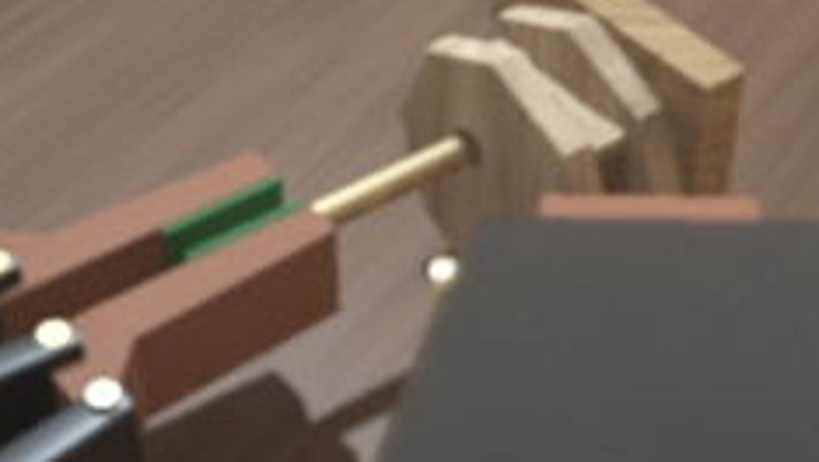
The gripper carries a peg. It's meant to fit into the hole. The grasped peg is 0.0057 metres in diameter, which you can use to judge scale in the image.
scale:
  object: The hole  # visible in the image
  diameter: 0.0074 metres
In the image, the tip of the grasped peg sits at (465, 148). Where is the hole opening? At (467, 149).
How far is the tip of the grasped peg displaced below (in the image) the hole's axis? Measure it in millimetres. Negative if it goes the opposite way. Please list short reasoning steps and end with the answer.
Tip at (465, 148), hole at (467, 149)
Gap along the axis ≈ 0.2 mm
Pushed straight in, it lands at (465, 148)
Its miss has a component of 1.8 px up in the image
Scale that way ≈ 5.6 px/mm
Offset = 1.8 / 5.6 = 0.3 mm
Answer: -0.3
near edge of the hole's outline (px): (476, 144)
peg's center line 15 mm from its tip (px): (397, 180)
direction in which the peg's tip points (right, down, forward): [0.73, -0.35, 0.58]
